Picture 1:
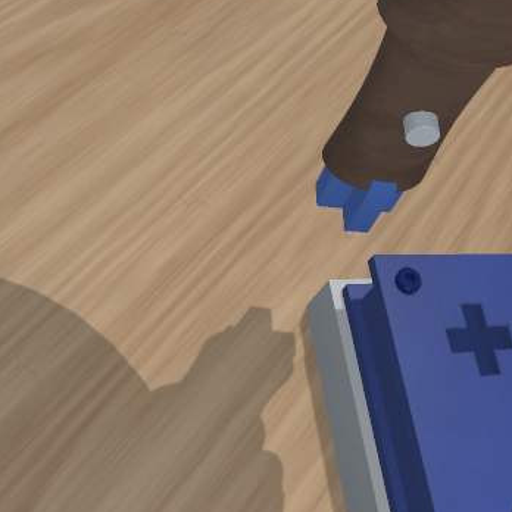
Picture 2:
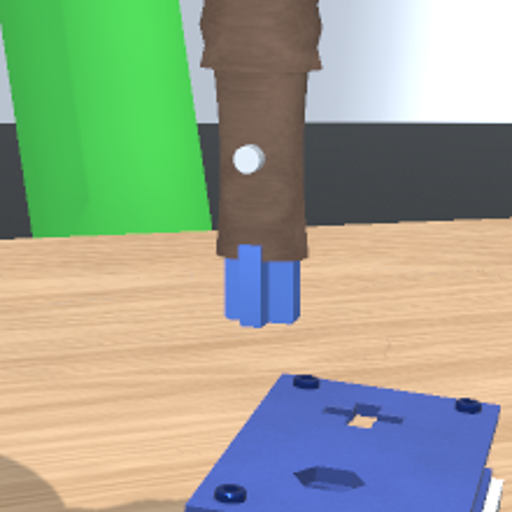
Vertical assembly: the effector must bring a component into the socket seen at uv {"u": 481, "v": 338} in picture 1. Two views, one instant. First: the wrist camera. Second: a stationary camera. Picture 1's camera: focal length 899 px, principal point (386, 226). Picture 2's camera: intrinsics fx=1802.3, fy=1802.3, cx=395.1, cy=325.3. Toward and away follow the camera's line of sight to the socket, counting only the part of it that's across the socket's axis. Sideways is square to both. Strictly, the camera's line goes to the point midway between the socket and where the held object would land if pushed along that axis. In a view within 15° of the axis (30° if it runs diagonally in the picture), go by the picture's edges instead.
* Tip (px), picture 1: (352, 199)
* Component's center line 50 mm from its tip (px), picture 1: (469, 2)
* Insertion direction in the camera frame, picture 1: [-0.42, 0.48, 0.77]
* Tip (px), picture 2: (262, 319)
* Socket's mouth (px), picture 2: (363, 414)
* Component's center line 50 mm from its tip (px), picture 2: (260, 49)
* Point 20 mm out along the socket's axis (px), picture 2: (376, 303)
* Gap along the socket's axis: 8 mm
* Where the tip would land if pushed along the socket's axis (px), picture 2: (258, 358)
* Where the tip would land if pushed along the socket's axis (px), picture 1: (335, 220)
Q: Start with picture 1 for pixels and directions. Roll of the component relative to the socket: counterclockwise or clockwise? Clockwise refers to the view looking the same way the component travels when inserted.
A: Clockwise
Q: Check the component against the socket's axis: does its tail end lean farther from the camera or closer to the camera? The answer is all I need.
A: Closer
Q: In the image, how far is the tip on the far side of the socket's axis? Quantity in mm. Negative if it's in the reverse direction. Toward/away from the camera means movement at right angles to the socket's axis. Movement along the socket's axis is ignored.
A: -5
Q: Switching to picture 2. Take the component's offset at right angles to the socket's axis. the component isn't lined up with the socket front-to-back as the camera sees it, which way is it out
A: back, away from the camera
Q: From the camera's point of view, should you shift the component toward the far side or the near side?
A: The near side
